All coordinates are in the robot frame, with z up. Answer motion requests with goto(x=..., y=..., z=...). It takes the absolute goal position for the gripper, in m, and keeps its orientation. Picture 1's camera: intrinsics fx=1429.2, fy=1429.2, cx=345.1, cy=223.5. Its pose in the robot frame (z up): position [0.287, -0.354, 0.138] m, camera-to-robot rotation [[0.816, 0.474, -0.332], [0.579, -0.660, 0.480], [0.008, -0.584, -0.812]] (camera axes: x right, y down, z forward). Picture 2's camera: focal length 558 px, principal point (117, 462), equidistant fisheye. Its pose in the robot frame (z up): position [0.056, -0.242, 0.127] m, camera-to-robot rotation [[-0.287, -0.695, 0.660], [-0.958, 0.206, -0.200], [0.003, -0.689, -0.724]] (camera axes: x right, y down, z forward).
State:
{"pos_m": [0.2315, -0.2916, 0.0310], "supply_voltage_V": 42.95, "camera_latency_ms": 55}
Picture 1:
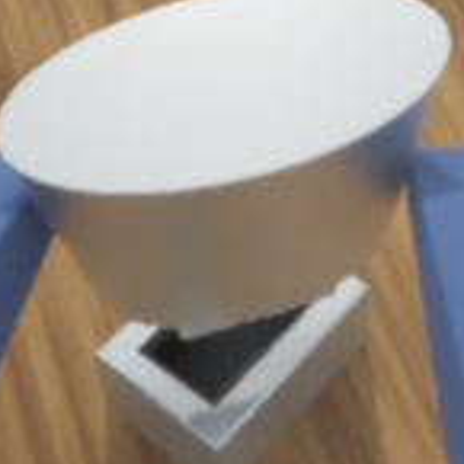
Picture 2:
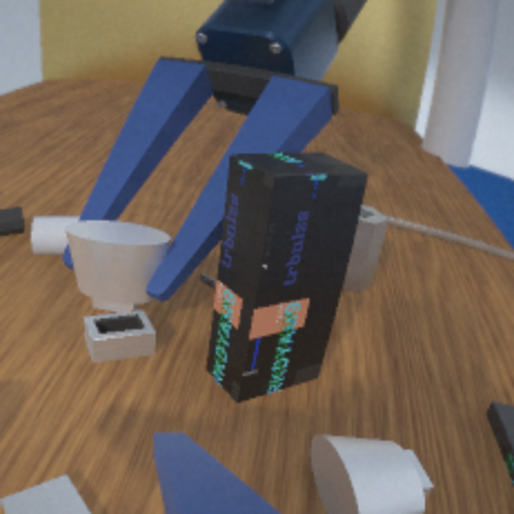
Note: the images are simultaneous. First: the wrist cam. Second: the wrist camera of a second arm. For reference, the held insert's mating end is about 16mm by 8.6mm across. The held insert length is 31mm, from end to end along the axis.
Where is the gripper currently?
[0.2315, -0.2916, 0.0310]
